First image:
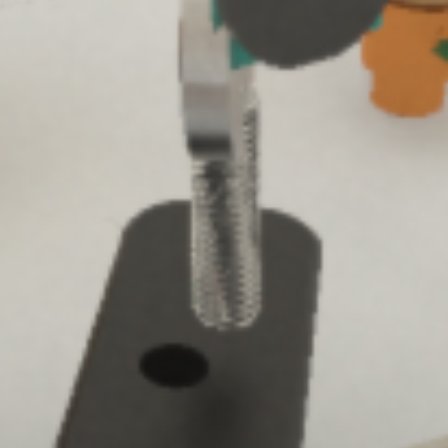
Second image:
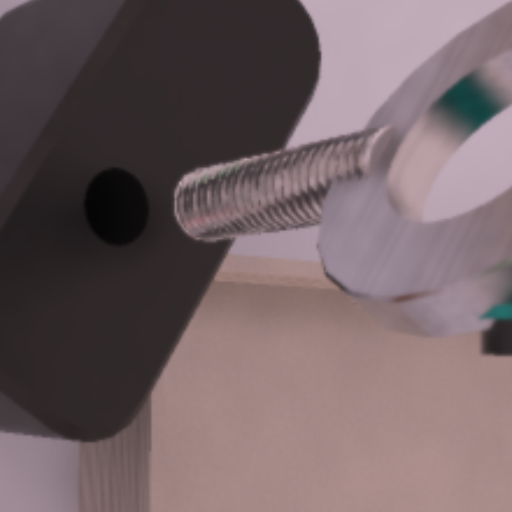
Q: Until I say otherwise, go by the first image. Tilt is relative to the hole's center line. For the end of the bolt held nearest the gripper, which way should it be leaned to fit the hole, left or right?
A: right
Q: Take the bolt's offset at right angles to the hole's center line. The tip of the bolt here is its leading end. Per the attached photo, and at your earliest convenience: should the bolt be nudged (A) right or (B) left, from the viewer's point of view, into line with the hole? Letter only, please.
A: B
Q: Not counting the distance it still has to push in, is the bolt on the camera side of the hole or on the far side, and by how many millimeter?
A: On the far side, 3.2 mm.
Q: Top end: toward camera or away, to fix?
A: away
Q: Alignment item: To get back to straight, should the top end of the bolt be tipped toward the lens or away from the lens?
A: The top end should be tipped 3° away from the lens.
